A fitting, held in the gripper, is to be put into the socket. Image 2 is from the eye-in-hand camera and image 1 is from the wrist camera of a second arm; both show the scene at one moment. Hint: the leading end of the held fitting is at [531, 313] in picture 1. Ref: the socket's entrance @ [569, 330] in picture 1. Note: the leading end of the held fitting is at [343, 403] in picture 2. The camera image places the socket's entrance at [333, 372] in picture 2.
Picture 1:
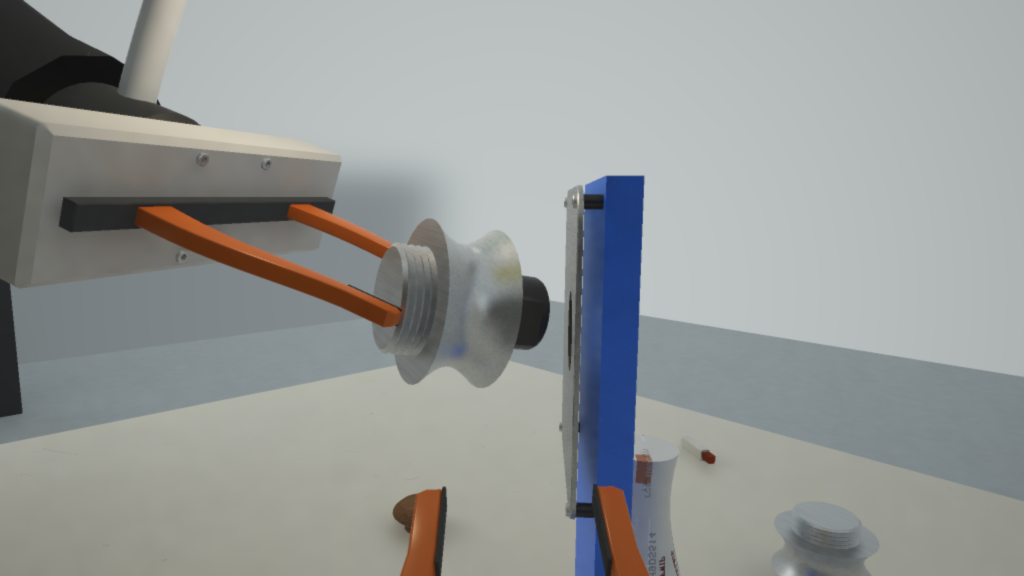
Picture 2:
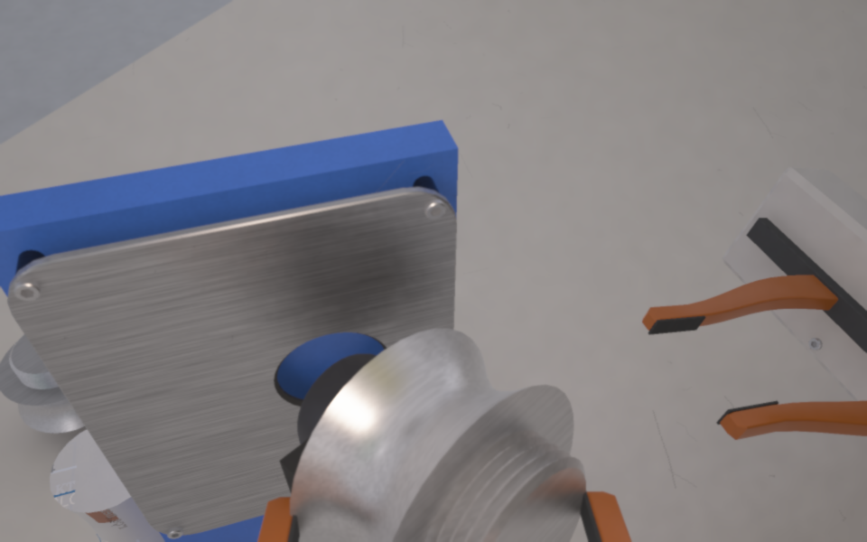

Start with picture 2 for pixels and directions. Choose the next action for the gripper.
Swing the fitting's back end 29° left and 9° away from the camera, pivoting on its tip. Move the fitting 6 mm away from the camera. Then slide it straight in.
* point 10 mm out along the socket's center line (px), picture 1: [543, 330]
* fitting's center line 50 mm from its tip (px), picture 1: [405, 299]
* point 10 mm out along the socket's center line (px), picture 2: [341, 403]
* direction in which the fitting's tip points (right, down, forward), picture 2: [-0.71, -0.37, 0.60]
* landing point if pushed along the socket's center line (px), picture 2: [331, 357]
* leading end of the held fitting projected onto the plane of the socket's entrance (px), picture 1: [570, 314]

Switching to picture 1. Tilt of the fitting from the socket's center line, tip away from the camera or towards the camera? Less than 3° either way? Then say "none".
away
